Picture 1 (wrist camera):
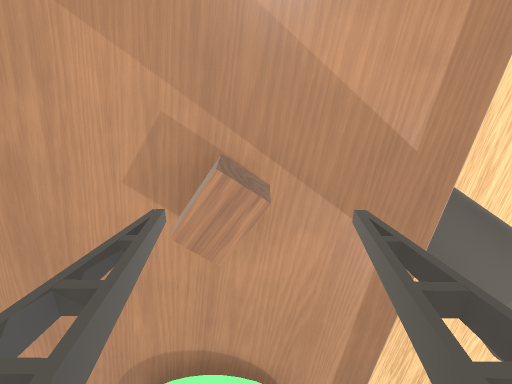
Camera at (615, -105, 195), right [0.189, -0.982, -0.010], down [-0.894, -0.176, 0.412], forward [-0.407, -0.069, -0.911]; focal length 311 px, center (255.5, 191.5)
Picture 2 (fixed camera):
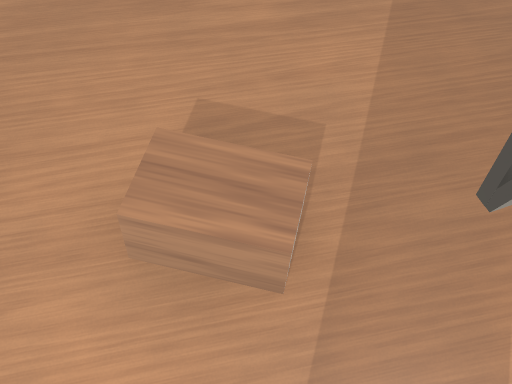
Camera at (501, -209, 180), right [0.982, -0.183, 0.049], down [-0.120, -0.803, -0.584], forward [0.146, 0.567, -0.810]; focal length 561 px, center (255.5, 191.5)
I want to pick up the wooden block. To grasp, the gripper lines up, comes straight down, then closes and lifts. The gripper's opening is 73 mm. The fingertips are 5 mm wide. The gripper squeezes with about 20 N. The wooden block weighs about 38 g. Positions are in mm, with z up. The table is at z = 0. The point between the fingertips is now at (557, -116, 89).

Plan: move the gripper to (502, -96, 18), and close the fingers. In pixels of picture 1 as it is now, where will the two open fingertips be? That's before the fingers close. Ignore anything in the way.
(158, 230) and (268, 231)

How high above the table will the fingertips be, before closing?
18 mm

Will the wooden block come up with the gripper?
Yes

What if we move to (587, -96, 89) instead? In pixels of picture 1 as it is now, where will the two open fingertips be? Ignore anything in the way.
(113, 132) and (323, 132)

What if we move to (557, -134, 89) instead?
(210, 222) and (395, 223)

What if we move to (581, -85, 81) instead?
(93, 137) and (286, 138)

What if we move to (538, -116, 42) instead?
(186, 205) and (318, 206)

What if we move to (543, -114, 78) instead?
(165, 232) and (331, 233)

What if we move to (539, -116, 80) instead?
(167, 241) and (333, 241)

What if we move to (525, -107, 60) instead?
(159, 238) and (300, 239)

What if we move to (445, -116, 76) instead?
(158, 372) and (284, 373)
